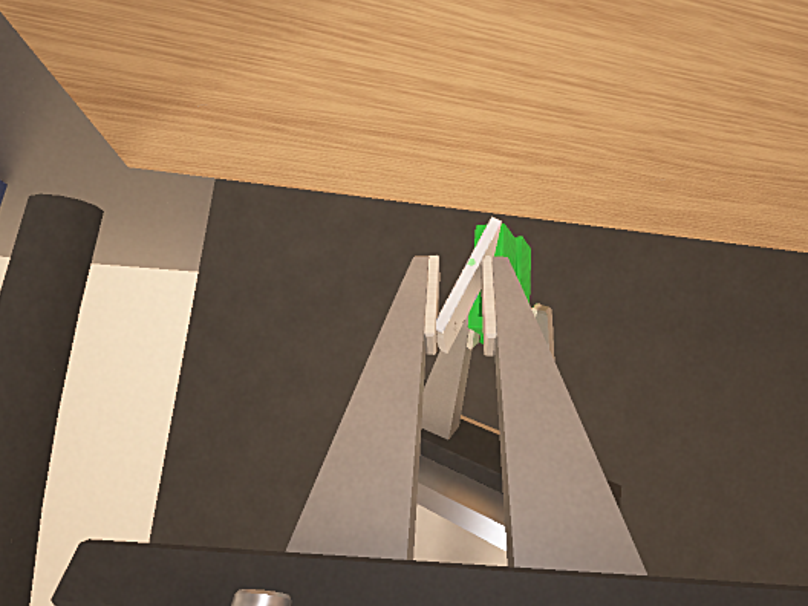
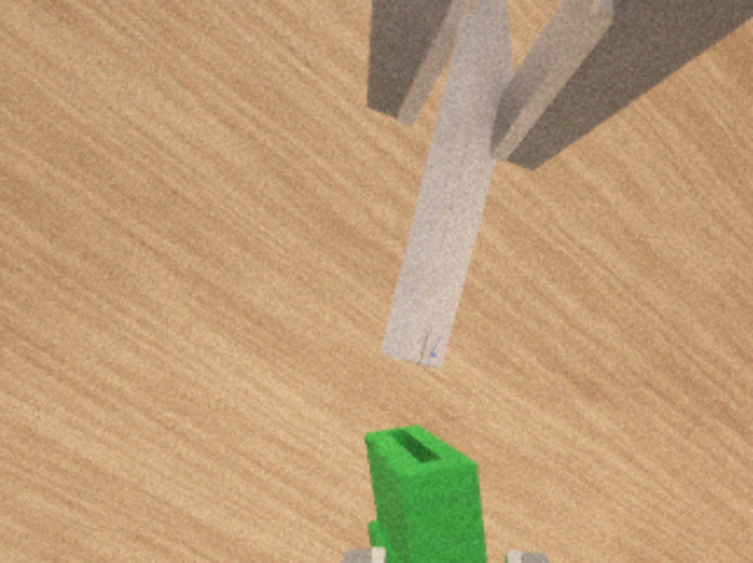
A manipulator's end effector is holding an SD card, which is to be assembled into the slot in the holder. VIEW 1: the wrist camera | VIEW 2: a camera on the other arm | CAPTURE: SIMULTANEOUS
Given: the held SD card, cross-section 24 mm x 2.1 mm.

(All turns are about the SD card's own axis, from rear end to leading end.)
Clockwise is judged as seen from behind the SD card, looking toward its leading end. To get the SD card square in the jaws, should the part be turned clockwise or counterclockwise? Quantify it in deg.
counterclockwise, 27.2°
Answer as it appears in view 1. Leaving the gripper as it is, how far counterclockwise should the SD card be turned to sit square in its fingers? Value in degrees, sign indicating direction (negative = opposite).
27.2
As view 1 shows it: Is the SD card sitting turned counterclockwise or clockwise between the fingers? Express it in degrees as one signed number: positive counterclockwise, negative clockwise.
-27.2
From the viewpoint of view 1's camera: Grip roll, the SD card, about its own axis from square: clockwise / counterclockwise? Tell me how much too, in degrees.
clockwise, 27.2°
